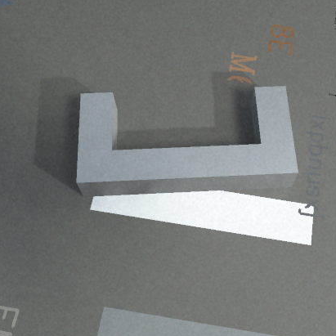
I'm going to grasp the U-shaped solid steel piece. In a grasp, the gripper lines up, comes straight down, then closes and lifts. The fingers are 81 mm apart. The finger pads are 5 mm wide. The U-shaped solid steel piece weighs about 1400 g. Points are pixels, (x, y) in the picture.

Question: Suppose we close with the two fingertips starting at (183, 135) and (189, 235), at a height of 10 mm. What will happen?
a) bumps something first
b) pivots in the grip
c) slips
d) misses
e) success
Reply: e
